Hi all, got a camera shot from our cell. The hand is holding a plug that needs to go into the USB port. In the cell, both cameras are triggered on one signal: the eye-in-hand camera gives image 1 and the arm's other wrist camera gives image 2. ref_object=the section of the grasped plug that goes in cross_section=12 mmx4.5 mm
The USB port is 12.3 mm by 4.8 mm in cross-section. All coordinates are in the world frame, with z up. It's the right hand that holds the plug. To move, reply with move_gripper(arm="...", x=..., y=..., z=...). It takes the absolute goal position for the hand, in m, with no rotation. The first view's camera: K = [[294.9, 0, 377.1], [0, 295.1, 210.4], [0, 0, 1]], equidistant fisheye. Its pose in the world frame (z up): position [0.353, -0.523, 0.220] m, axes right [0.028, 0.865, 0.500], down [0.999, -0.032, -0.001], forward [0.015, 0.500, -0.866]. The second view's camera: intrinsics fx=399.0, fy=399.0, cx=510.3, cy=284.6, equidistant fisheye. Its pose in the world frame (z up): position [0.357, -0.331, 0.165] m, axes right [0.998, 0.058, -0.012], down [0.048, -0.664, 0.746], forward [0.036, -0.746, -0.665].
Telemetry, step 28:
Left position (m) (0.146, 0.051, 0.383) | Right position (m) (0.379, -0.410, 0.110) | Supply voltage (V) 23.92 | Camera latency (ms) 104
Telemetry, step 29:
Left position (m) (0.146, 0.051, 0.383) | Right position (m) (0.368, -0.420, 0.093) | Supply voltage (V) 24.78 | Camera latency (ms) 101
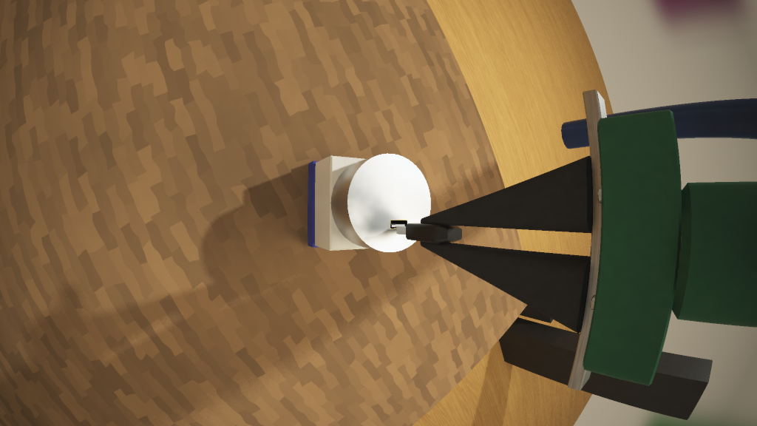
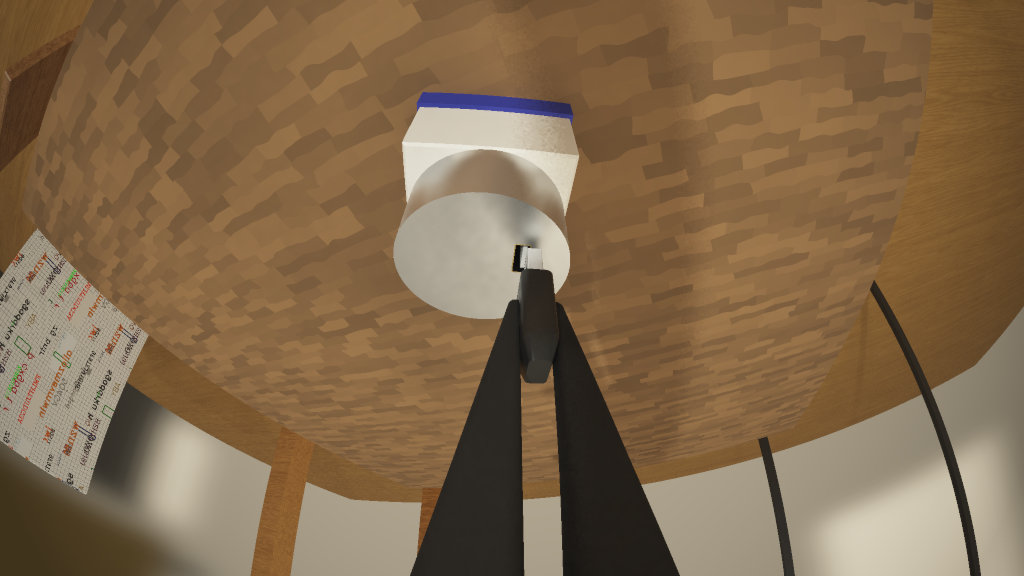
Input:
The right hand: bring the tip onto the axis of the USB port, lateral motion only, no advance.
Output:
move_gripper(arm="right", x=0.365, y=-0.422, z=0.093)
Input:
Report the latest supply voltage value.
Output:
24.78 V
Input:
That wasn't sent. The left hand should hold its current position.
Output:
move_gripper(arm="left", x=0.146, y=0.051, z=0.383)
